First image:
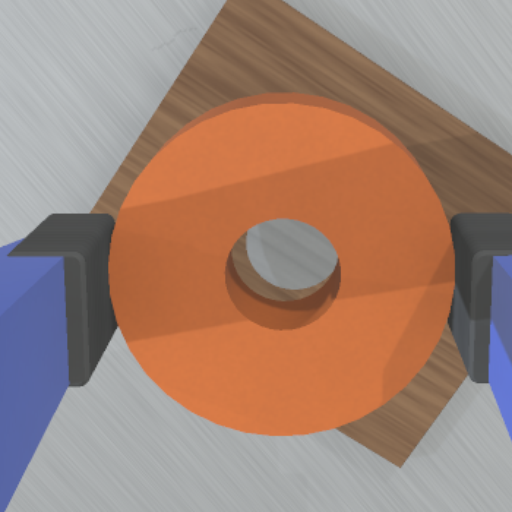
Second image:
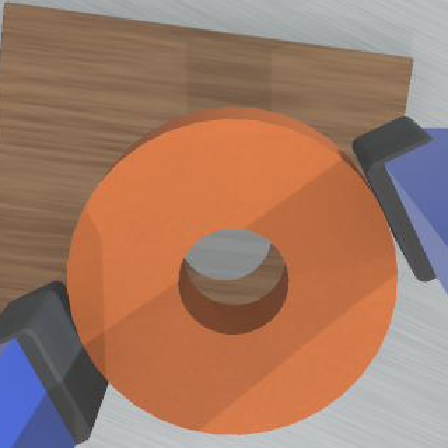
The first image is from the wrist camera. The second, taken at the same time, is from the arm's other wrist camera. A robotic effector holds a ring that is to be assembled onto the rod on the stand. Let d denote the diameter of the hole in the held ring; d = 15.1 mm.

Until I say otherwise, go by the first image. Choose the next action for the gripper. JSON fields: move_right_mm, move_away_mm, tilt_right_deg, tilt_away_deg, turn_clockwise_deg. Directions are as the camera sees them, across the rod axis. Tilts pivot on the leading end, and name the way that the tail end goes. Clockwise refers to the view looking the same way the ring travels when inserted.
{"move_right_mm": 1.3, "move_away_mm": 1.3, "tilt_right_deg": 0, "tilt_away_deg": 0, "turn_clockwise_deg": 0}
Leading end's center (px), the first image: (285, 250)
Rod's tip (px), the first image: (294, 243)
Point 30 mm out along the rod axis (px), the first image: (291, 309)
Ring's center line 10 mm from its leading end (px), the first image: (283, 271)
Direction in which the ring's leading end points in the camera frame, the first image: [-0.04, -0.19, 0.98]
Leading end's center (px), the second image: (235, 256)
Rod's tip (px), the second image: (225, 235)
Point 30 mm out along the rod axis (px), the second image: (218, 300)
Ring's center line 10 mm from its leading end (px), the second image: (233, 278)
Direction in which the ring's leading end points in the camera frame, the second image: [-0.04, -0.19, 0.98]
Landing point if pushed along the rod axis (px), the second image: (236, 240)
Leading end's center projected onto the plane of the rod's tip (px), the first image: (286, 233)

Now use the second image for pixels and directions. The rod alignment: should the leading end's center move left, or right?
Left
